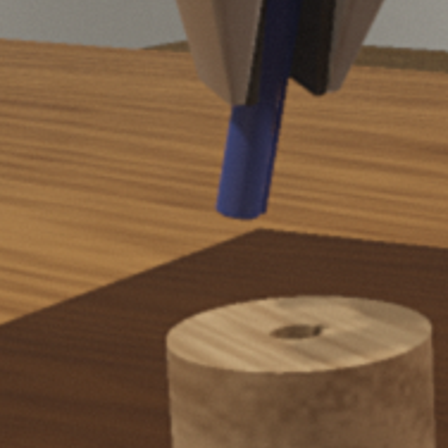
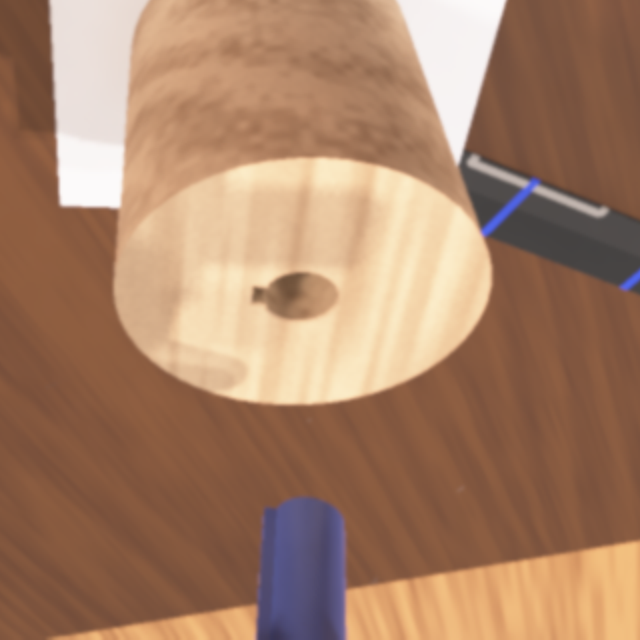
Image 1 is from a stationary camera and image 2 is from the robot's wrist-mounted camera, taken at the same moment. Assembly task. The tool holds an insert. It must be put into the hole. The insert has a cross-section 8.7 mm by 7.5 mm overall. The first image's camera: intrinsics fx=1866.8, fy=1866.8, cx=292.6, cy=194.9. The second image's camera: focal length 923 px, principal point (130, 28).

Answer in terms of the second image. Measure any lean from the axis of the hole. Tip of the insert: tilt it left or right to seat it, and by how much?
Left by 7°
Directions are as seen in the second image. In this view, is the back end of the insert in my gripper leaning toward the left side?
Yes
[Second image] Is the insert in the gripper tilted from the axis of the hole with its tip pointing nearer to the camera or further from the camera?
Further
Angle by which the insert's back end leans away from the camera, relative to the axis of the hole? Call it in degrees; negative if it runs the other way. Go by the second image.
-11
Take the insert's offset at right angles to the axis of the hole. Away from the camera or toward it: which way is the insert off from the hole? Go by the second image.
away
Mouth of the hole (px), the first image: (295, 331)
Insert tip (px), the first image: (237, 213)
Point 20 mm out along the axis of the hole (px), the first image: (289, 210)
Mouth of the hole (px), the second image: (300, 298)
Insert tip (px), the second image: (309, 518)
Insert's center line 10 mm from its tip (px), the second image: (307, 606)
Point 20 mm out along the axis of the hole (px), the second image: (322, 465)
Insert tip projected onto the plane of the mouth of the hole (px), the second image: (293, 382)
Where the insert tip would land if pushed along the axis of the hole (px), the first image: (242, 311)
